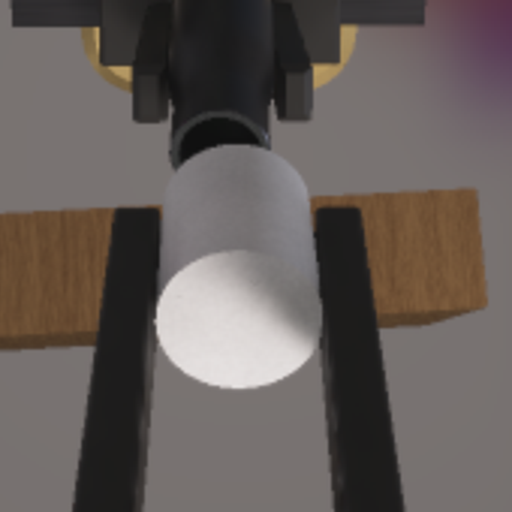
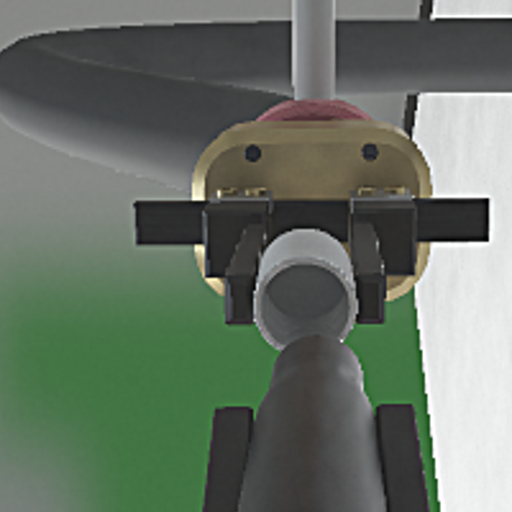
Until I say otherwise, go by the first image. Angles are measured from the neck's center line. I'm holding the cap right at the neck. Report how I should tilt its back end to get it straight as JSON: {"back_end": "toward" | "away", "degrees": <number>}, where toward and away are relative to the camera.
{"back_end": "away", "degrees": 1.6}
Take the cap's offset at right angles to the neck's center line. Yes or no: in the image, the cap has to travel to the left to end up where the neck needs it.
Yes
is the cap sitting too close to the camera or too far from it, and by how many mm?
too close to the camera, 7 mm
